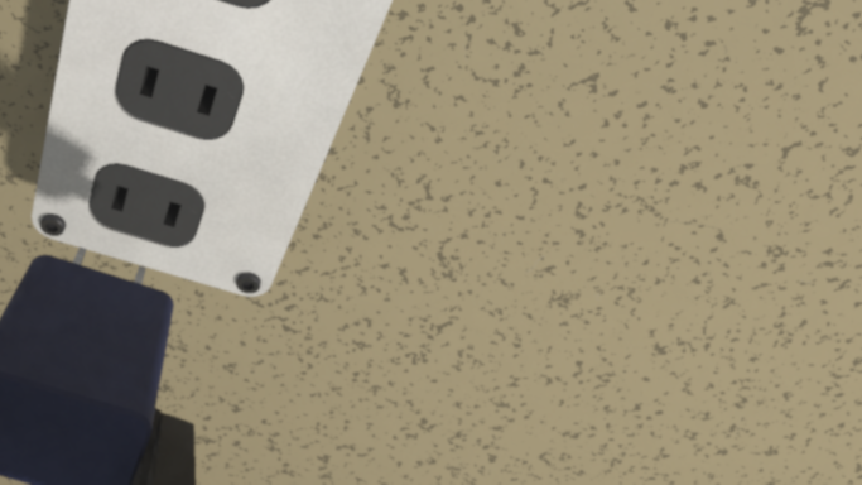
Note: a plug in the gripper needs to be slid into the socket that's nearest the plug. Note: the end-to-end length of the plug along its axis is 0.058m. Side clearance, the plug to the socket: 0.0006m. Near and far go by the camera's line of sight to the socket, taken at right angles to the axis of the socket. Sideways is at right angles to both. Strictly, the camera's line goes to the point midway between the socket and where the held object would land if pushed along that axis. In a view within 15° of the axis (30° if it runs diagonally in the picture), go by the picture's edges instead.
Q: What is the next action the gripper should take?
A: Swing the plug's back end 21 degrees further from the camera, pivoting on its tip. Twist it 3 degrees anticlockwise, as seen from its back end. Move the plug 2.8 mm to the right and 4.4 mm further from the camera. Then slide it straight in.
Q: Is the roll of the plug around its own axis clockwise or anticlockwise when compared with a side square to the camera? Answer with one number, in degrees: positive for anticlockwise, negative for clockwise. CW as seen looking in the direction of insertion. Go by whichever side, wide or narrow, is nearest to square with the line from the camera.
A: 1
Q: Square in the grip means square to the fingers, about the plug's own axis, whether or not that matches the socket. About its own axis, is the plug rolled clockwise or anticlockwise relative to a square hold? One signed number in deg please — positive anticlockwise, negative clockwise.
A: 1
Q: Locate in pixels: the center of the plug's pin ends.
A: [108, 269]
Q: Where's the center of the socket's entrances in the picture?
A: [145, 206]
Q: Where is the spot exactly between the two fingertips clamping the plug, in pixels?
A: [65, 393]
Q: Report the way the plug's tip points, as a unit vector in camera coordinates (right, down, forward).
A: [-0.03, -0.30, 0.95]
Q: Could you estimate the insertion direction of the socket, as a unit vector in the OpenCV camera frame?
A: [0.11, -0.59, 0.80]
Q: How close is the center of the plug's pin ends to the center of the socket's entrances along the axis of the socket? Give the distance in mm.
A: 26.5 mm
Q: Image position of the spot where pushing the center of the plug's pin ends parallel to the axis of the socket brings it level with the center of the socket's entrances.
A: [139, 189]
